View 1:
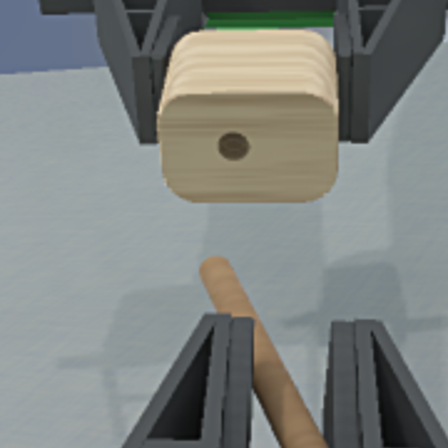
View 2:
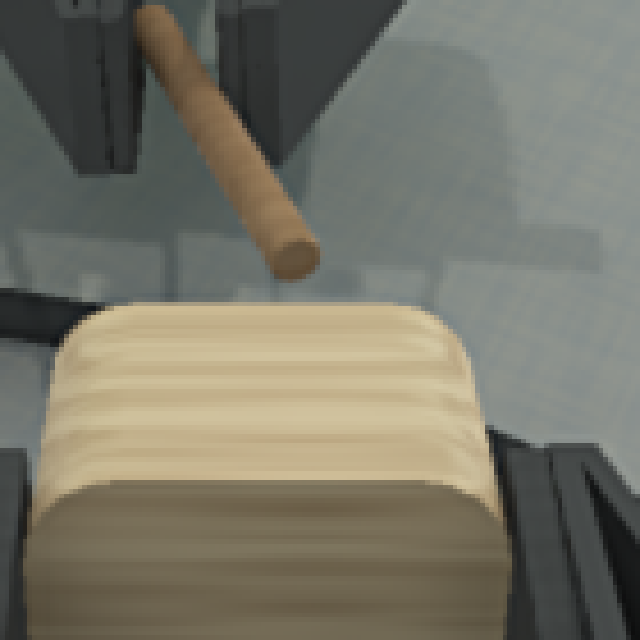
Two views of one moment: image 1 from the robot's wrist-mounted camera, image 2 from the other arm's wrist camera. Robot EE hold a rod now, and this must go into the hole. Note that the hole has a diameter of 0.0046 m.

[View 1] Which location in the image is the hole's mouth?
[233, 146]
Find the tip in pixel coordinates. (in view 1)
[214, 269]
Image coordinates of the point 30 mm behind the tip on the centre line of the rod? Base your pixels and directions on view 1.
[284, 407]
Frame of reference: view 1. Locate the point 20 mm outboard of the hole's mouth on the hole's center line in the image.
[224, 226]
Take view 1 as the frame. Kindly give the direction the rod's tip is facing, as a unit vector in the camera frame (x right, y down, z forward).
[-0.27, -0.54, 0.80]
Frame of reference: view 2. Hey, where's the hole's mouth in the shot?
[295, 425]
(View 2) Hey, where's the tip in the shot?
[296, 261]
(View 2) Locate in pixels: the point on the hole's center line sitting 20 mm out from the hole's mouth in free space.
[287, 282]
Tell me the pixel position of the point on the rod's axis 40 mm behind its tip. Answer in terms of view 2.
[150, 24]
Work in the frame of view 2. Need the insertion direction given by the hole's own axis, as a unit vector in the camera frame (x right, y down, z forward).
[0.00, 0.56, -0.83]
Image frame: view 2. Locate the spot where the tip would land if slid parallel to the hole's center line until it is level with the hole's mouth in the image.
[310, 448]
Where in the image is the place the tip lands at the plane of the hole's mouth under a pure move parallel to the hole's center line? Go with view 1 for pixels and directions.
[227, 157]
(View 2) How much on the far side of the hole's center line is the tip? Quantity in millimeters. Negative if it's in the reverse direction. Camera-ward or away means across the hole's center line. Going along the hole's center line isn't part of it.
+1.7
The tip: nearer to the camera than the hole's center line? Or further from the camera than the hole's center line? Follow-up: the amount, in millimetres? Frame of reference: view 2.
further, 1.7 mm
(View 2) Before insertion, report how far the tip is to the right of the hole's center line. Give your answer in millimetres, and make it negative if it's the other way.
+0.8
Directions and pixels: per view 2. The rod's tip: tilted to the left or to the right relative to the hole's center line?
right
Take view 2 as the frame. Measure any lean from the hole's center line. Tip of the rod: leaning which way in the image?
Right
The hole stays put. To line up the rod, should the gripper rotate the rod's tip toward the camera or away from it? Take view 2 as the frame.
Rotate the tip 9° toward the camera.
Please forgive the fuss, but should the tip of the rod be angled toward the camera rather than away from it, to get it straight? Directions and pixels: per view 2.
Yes
